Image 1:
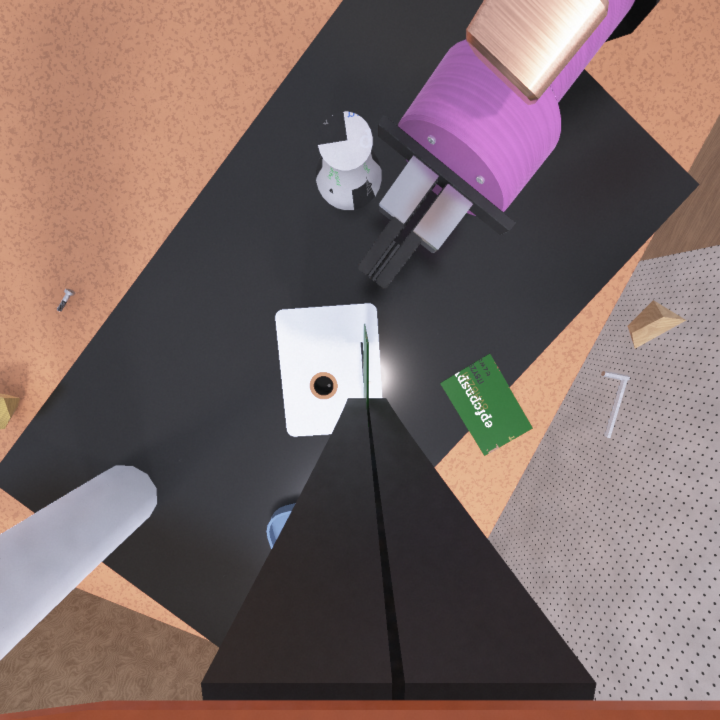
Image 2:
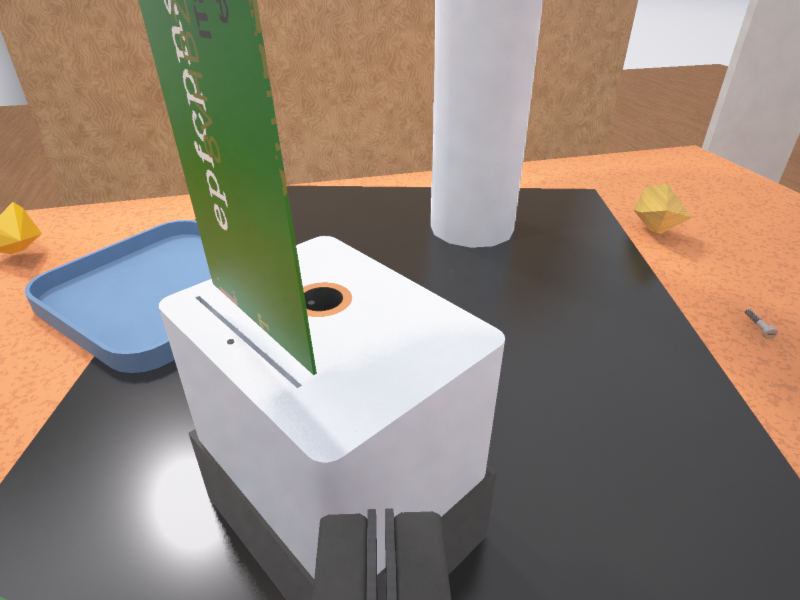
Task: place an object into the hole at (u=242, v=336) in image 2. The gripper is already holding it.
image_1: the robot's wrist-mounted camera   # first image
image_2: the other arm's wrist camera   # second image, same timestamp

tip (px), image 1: (364, 367)
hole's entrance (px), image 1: (364, 383)
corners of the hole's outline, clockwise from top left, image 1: (360, 343), (362, 343), (368, 421), (365, 421)
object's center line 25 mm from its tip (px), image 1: (364, 376)
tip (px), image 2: (258, 323)
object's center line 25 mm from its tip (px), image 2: (238, 232)
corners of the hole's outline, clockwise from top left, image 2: (196, 298), (200, 296), (300, 383), (295, 386)
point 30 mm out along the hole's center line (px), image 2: (223, 240)
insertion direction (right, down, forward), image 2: [-0.01, 0.82, 0.57]
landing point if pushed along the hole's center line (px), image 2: (264, 359)
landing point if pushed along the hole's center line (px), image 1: (364, 364)
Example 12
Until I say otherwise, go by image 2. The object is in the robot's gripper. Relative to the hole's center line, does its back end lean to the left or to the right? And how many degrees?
2° left
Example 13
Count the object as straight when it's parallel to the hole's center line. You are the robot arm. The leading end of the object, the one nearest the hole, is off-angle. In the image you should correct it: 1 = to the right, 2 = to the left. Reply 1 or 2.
2
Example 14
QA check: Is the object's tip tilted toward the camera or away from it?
The tip is tilted 3° toward the camera.
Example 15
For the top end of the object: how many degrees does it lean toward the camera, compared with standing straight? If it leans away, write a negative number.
-3°
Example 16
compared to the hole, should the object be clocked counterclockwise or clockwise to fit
counterclockwise
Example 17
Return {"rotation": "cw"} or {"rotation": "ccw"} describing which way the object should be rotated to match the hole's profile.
{"rotation": "ccw"}
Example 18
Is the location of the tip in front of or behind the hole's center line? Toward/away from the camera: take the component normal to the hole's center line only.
in front
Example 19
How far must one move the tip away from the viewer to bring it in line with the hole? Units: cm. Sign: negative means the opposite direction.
1.17
